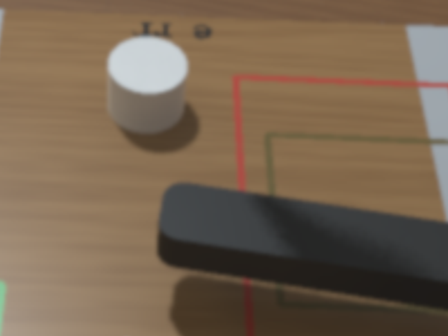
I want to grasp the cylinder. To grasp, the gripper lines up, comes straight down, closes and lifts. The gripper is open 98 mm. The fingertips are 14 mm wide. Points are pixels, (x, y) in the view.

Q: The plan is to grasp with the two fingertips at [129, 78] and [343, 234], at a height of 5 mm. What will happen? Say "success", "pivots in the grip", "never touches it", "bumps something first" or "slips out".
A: bumps something first
